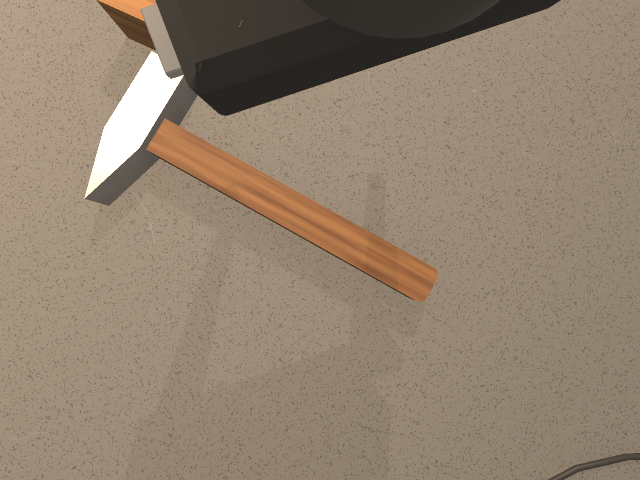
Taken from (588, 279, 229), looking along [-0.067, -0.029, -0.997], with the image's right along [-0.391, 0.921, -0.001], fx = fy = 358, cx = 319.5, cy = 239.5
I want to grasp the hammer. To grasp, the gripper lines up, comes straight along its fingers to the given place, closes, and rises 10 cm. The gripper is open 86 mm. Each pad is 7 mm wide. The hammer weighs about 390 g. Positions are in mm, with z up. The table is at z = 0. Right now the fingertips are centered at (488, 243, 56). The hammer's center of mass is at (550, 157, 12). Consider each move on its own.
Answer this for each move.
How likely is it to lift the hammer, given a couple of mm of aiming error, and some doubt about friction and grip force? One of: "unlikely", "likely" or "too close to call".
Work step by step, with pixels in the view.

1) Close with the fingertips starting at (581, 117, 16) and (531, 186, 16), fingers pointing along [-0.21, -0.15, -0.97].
Open fingertips: (78, 151) and (217, 120)
Their height above the table: 16 mm
Way in: clear.
The fingers overlap it by 10 mm from their tips.
They meet a corner or a slope.
That's too steep for friction to hold.
Answer: unlikely

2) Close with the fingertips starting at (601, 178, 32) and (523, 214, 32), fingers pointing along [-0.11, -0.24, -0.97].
Open fingertips: (142, 215) and (258, 114)
Their height above the table: 32 mm
Way in: clear.
Between the pads: nothing. They close 14 mm short of it.
Answer: unlikely
